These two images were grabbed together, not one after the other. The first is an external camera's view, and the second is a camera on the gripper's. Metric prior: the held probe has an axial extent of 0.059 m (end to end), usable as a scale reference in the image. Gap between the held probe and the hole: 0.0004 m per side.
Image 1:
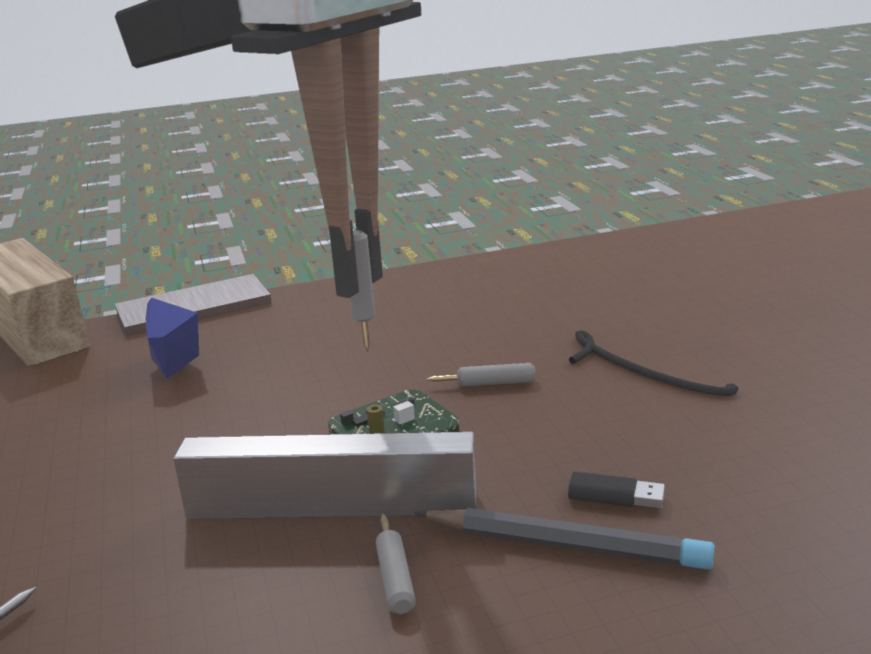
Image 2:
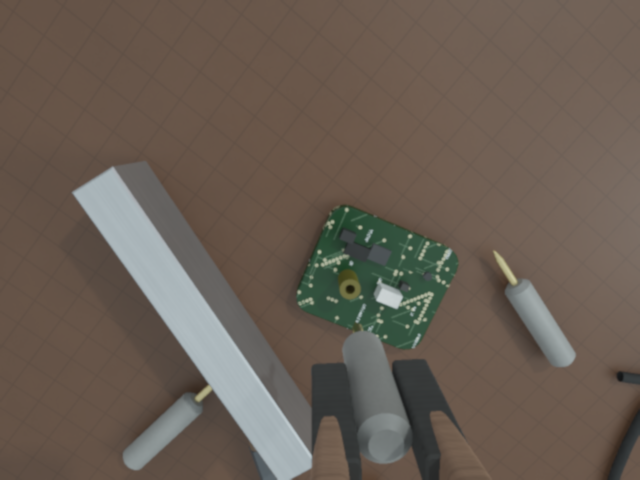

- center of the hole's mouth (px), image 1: (374, 408)
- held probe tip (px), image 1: (367, 351)
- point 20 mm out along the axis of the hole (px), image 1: (370, 371)
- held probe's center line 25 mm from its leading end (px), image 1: (362, 302)
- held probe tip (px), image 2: (355, 322)
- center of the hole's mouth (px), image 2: (350, 289)
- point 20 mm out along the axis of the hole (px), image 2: (355, 309)
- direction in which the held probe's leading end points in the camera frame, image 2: [-0.02, -0.22, 0.98]
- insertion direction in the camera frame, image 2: [-0.02, -0.22, 0.97]
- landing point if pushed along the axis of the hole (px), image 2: (347, 289)
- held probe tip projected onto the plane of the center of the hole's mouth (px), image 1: (373, 409)
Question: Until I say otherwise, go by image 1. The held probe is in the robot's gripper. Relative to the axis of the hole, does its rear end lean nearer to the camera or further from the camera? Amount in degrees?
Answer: 0 degrees
